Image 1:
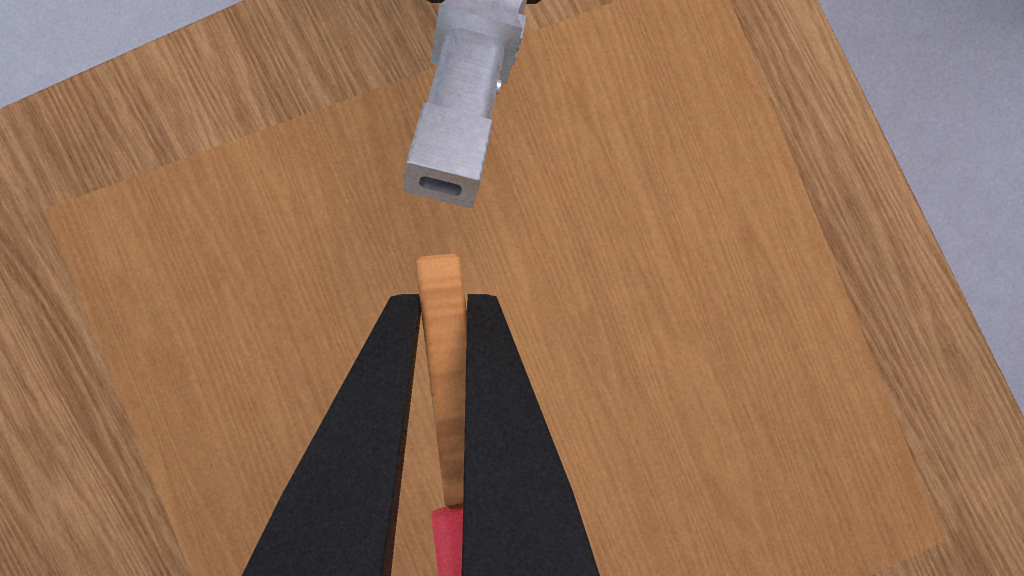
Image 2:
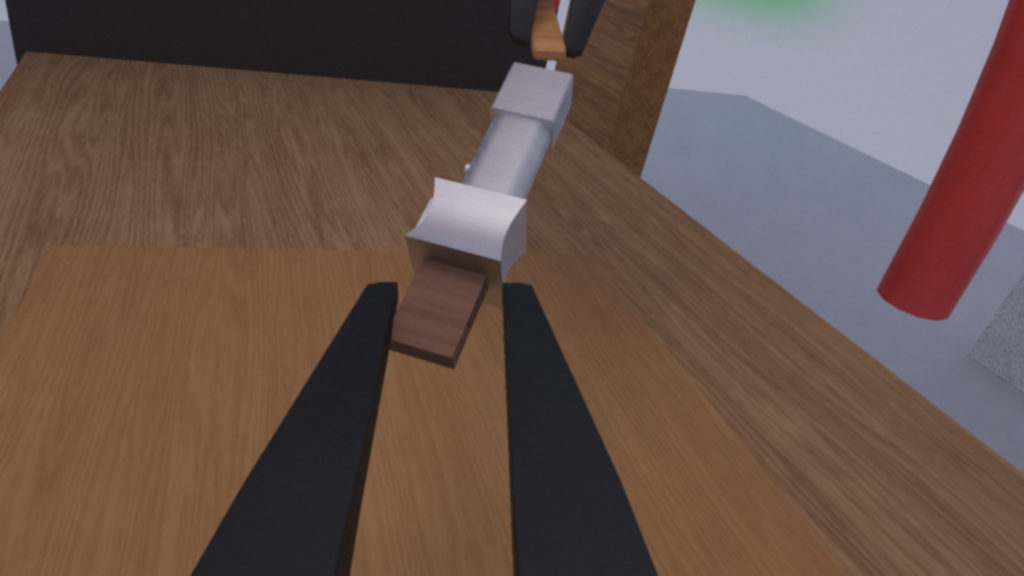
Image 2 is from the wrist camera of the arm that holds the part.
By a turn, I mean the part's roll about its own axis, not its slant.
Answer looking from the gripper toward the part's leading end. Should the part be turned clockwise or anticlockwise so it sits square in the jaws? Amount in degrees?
3 degrees clockwise
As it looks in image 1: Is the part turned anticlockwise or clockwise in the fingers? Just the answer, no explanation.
clockwise
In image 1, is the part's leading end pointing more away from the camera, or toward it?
toward
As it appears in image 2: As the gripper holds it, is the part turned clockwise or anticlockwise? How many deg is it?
3 degrees anticlockwise
